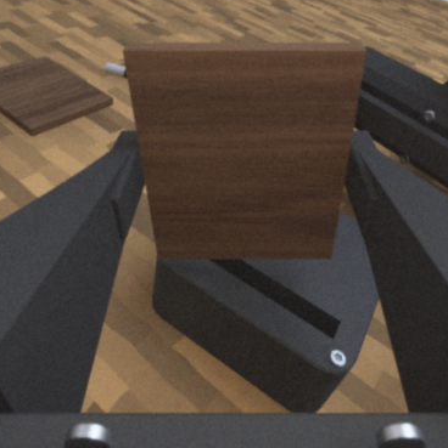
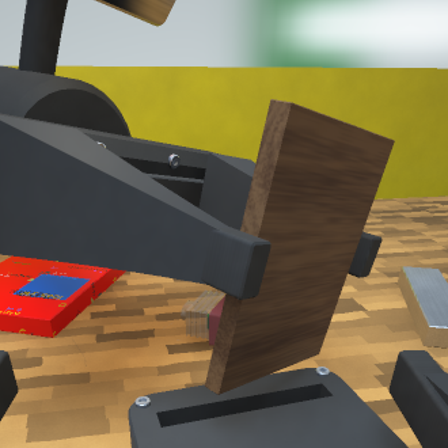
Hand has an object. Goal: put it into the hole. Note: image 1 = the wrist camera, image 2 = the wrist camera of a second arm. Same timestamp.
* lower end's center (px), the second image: [269, 368]
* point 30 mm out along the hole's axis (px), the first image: [282, 221]
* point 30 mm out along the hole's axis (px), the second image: [253, 319]
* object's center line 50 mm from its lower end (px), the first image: [244, 117]
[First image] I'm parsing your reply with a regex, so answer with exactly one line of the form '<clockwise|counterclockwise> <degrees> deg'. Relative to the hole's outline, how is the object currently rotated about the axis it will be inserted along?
counterclockwise 30 deg
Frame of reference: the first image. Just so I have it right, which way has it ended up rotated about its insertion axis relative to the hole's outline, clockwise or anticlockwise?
Anticlockwise
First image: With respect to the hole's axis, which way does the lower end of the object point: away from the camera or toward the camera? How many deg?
toward, 1°
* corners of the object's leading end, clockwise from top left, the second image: [204, 386], [306, 348], [318, 354], [218, 395]
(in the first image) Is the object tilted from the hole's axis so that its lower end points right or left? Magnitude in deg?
right, 12°
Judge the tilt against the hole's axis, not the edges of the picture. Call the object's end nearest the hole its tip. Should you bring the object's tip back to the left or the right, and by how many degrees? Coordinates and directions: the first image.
The left, 12°
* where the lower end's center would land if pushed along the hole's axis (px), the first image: [238, 273]
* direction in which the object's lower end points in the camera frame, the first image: [0.00, 0.84, 0.55]
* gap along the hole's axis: 10.9 mm
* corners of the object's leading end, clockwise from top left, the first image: [160, 247], [328, 247], [331, 259], [158, 259]
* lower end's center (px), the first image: [244, 253]
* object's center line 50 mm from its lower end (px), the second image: [318, 203]
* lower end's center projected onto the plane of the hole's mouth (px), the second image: [266, 396]
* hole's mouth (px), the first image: [259, 281]
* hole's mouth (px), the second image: [247, 403]
